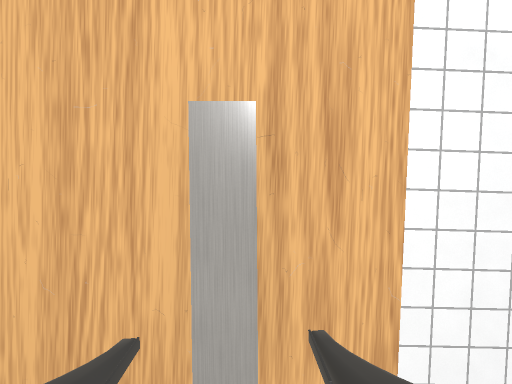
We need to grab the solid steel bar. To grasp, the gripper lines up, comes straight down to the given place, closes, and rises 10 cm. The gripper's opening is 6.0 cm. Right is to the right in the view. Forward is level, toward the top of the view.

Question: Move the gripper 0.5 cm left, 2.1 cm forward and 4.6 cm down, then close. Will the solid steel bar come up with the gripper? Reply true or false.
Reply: false
